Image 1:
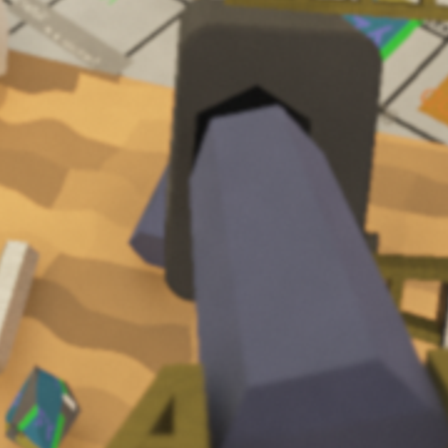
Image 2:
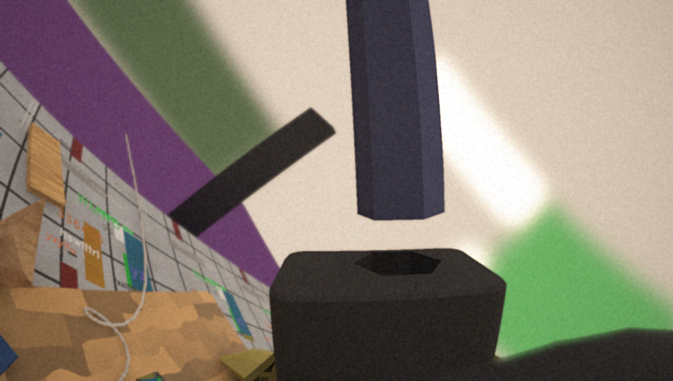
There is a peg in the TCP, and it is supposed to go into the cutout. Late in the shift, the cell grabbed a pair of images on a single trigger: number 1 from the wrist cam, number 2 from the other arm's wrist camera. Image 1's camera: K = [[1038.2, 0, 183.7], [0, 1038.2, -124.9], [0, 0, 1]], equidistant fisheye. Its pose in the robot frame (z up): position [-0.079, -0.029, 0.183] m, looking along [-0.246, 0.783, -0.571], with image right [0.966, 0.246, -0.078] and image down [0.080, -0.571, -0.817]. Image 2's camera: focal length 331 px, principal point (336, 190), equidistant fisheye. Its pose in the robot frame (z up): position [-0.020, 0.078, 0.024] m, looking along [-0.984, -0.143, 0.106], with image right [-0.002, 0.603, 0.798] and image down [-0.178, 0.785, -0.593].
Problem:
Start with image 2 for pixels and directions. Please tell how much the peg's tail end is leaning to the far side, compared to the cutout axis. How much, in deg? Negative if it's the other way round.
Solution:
-1
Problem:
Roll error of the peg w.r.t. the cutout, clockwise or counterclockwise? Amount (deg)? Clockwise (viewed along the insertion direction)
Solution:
Clockwise, 14 degrees
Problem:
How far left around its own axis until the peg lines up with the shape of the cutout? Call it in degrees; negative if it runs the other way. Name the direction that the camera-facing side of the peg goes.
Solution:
-14
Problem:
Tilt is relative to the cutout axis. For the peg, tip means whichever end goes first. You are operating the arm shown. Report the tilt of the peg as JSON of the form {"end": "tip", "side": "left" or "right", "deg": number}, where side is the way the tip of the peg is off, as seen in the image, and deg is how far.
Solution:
{"end": "tip", "side": "right", "deg": 2}
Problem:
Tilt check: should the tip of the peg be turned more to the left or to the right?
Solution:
left
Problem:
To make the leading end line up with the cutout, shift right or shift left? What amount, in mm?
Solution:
Left, 0.1 mm
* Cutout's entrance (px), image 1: (251, 149)
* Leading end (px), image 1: (256, 167)
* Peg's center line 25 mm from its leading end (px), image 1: (269, 218)
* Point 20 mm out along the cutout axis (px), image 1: (260, 179)
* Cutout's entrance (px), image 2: (398, 262)
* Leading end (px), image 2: (400, 213)
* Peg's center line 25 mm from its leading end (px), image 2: (396, 117)
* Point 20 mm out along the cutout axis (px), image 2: (400, 187)
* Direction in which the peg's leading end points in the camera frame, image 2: [0.05, 1.00, 0.08]
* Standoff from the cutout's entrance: 13.3 mm
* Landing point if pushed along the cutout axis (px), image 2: (399, 261)
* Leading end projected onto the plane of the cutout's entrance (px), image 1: (250, 148)
